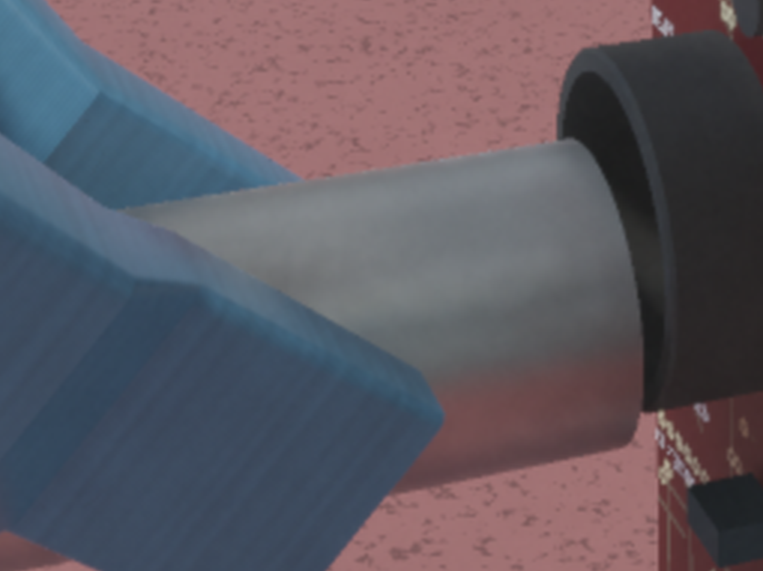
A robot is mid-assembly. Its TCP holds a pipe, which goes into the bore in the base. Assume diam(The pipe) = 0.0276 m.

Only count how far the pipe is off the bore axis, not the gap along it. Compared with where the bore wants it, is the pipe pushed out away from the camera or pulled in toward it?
Pushed out
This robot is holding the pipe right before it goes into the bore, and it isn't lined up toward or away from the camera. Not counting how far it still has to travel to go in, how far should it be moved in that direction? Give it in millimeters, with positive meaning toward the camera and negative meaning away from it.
+2.4 mm
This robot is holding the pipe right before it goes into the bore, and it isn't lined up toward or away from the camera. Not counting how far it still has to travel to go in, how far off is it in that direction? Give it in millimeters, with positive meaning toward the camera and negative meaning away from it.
-2.4 mm
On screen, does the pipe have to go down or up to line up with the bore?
Up
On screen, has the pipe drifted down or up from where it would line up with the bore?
Down
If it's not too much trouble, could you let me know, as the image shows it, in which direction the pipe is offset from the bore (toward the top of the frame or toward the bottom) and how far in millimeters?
Toward the bottom of the frame, 5.1 mm
